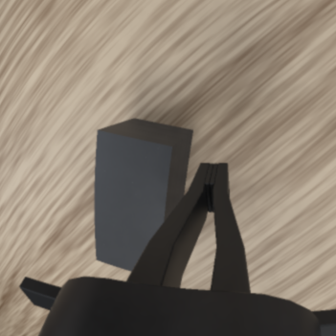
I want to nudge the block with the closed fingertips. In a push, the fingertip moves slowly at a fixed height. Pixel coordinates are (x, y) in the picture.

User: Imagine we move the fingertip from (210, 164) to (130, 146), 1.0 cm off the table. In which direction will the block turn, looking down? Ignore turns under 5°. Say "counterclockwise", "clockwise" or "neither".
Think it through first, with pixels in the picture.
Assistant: In the picture, it goes mostly left.
The center of mass is at (143, 195). Projected to the push's height, it's at (151, 186).
The push's line passes above the center of mass.
Pushing left, above the center of mass, turns it counterclockwise.
Answer: counterclockwise
